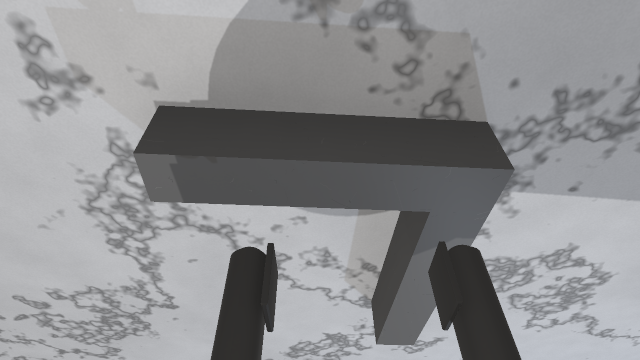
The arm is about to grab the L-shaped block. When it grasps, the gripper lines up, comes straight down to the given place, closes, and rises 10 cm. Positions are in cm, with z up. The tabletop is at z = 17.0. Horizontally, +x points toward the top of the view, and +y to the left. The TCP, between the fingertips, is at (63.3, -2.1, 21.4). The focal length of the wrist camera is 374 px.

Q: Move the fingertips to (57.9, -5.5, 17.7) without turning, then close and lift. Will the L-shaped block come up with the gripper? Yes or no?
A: Yes
